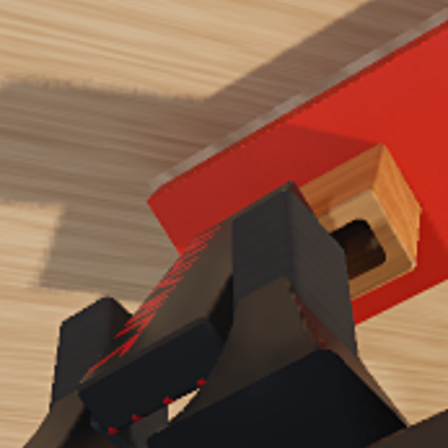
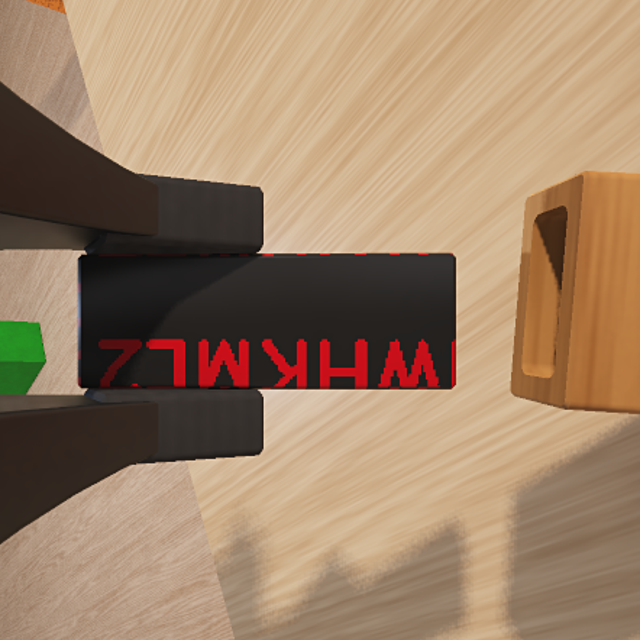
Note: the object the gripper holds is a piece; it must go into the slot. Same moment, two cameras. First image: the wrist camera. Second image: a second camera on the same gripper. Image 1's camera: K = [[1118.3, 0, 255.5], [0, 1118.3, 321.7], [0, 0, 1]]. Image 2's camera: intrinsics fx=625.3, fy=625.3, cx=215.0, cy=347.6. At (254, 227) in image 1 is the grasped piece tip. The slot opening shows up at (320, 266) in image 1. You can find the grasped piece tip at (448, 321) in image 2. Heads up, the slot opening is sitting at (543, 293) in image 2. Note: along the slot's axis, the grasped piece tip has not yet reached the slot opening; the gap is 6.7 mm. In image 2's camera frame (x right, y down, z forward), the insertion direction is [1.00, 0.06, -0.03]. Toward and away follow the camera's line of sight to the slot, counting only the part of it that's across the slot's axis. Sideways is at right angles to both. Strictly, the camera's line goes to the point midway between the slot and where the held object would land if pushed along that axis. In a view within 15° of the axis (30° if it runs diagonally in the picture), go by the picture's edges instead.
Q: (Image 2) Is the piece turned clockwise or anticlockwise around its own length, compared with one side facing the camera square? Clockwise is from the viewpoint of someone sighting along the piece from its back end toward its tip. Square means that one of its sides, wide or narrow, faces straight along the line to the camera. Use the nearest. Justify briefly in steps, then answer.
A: Across its tip, its midline runs from (448, 259) to (448, 384)
Square to the camera, that would run from (449, 258) to (447, 384)
So it's rolled about 2° anticlockwise
Final answer: Anticlockwise
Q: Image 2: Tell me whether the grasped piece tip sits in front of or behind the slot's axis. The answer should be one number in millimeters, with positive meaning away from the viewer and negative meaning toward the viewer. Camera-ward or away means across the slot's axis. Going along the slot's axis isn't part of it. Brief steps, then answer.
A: Image 2: tip at (448, 321), slot at (543, 293)
Image 1: tip at (254, 227), slot at (320, 266)
Let g be the gap along the axis, d the offset away from image 2's camera, and s the offset downward in image 2
s ≈ 4.2 mm
In image 2 it looks 10.7 mm out along the axis: 0.9 g + 0.43 d - 0.01 s = 10.7
In image 1 it looks -2.3 mm out along the axis: 0.34 g - 0.67 d + 0.66 s = -2.3
Solving: g = 6.7 mm, d = 11.0 mm
Final answer: 11.0
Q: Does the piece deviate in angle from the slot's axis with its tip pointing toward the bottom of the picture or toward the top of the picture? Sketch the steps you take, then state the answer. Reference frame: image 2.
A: Tip at (448, 321)
30 mm back along its center line: (223, 322)
If it were straight, that would be at (223, 308)
The difference has a component of 13.9 px toward the bottom of the picture
At about 7.43 px/mm, that's 13.9 / 7.43 = 1.9 mm
Its back end leans asin(1.9 / 30) = 4° that way, so its tip points toward the top of the picture
Final answer: Up
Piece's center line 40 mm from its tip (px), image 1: (177, 343)
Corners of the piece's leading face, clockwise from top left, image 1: (197, 238), (292, 182), (313, 215), (218, 270)
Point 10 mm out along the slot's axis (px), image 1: (313, 289)
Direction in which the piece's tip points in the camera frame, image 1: [0.21, -0.40, 0.89]
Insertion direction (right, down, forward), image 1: [0.16, -0.37, 0.92]
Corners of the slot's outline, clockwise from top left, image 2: (533, 215), (568, 203), (553, 379), (520, 373)
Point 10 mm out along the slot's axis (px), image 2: (455, 288)
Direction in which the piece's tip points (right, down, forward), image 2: [1.00, 0.00, -0.03]
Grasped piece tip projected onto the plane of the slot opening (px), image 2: (499, 325)
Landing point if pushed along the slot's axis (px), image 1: (261, 214)
